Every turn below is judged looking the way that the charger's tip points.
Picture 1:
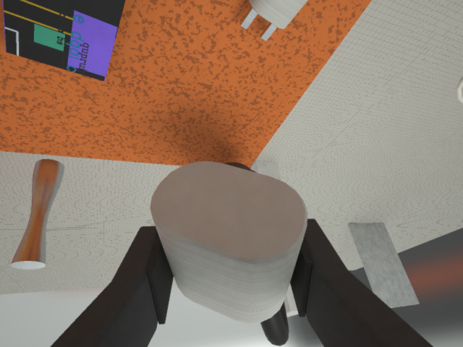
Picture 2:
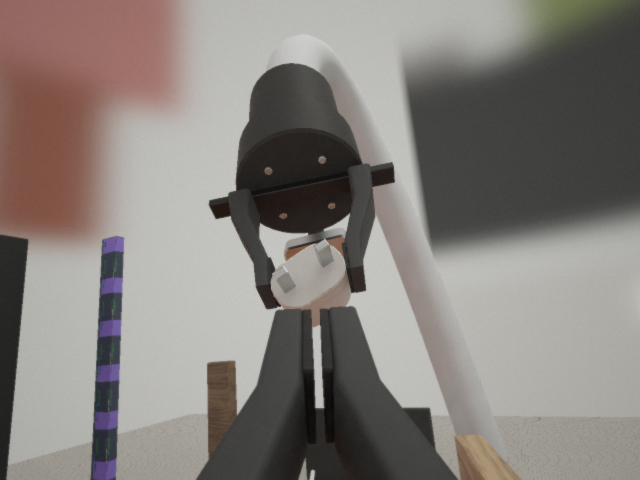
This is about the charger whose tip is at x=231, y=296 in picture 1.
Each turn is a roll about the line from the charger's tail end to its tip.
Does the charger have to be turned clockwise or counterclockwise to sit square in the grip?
counterclockwise
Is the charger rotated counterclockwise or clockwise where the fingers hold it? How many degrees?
25° clockwise
